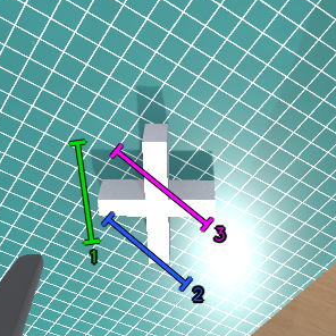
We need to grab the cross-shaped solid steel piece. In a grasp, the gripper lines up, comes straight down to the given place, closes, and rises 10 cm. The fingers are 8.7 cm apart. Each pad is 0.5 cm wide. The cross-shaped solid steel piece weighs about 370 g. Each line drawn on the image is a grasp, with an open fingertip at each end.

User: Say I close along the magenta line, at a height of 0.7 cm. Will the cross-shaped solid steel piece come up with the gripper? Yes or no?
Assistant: Yes
